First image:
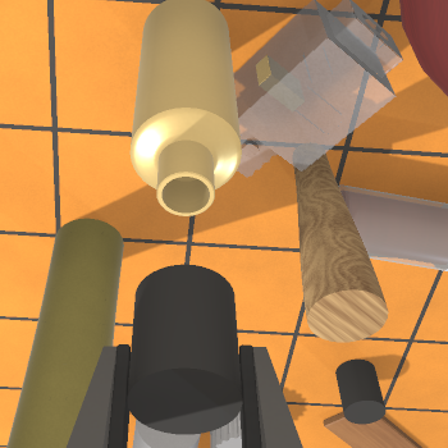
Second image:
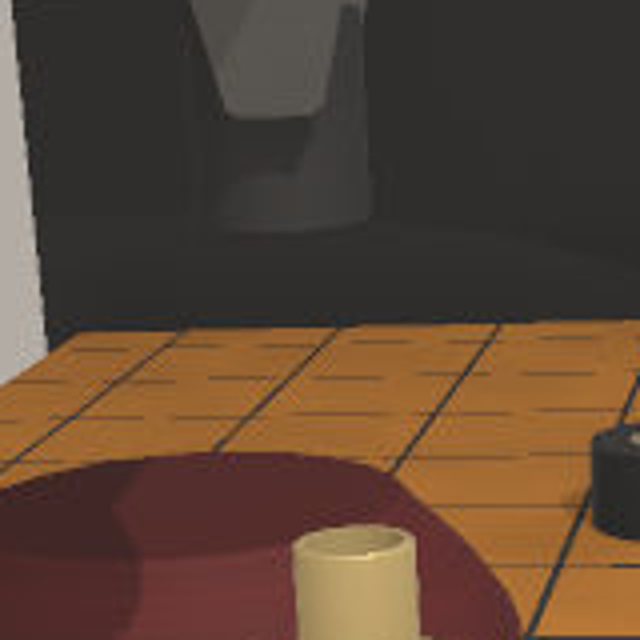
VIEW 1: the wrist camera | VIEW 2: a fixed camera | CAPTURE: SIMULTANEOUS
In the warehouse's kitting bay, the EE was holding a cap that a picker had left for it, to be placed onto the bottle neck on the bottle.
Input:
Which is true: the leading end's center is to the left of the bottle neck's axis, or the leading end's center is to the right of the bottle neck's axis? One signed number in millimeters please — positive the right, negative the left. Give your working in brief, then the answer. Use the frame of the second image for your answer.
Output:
Leading end at [284, 222], bottle neck at [353, 541]
Gap along the axis ≈ 34.5 mm
Pushed straight on, it lands at [305, 542]
Its miss has a component of 47.7 px to the left
Scale that way ≈ 9.15 px/mm
Offset = 47.7 / 9.15 = 5.2 mm
So: -5.2

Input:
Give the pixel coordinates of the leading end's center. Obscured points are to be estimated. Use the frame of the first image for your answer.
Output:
[184, 297]

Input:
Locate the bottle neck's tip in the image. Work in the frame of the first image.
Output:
[185, 195]

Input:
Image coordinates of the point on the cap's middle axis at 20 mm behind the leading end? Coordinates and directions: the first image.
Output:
[184, 396]

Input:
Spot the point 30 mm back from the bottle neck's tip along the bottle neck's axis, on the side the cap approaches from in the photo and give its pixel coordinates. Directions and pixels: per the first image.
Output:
[185, 297]

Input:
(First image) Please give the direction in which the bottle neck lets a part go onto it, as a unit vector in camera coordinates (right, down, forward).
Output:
[0.01, -0.58, 0.82]

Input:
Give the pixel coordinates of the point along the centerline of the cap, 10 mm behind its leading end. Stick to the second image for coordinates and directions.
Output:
[278, 124]

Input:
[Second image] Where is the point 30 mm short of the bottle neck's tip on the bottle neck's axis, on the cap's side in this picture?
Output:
[336, 263]

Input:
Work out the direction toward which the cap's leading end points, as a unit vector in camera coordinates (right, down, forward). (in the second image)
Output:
[0.05, 0.93, 0.36]

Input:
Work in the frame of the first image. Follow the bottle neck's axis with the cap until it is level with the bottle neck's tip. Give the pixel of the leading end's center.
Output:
[185, 177]

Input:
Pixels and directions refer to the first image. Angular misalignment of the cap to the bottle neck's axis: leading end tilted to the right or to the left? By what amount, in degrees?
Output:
0°
